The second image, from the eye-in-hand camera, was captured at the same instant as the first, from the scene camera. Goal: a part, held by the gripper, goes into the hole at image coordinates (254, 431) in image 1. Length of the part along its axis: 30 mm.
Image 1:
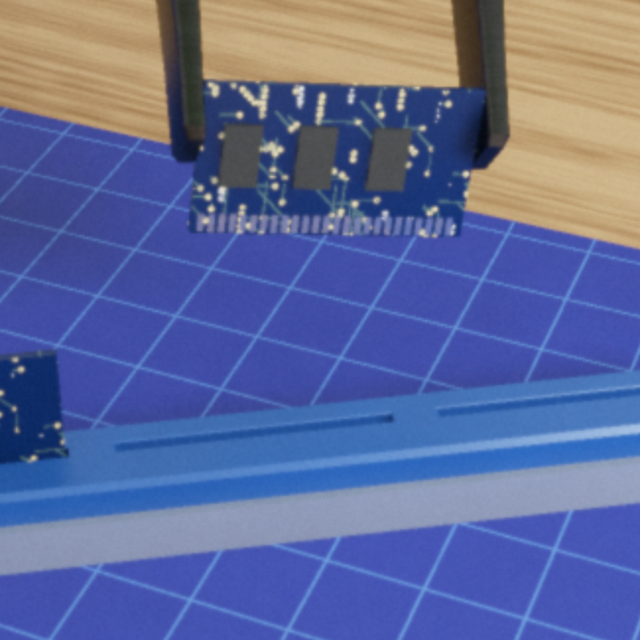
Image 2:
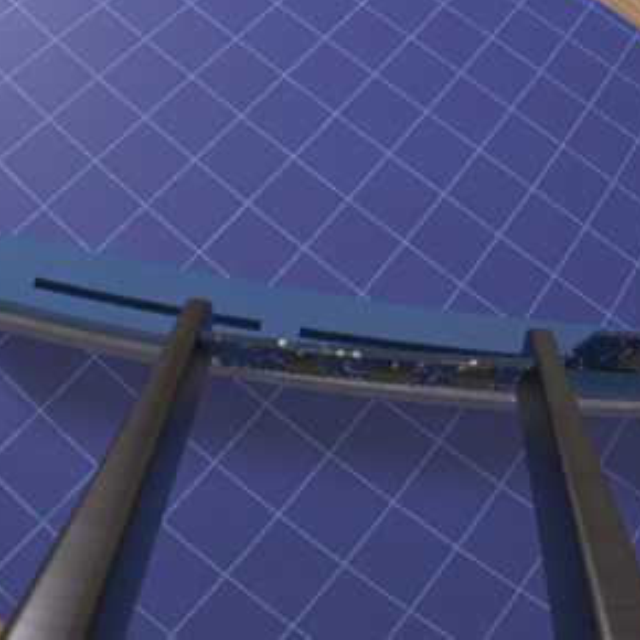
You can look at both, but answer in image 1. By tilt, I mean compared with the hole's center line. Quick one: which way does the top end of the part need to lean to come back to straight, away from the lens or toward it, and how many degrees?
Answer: Toward the lens, 9°
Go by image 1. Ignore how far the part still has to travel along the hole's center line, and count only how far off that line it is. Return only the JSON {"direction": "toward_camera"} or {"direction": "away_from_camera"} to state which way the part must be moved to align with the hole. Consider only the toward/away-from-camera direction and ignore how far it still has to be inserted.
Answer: {"direction": "toward_camera"}
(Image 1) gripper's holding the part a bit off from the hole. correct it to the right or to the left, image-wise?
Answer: to the left
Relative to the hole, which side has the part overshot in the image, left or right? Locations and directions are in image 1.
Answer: Right
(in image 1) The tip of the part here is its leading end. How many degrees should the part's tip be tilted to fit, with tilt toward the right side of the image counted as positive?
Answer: 6°
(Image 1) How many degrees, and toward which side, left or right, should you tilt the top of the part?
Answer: 6 degrees, left
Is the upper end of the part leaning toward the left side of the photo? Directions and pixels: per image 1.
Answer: No
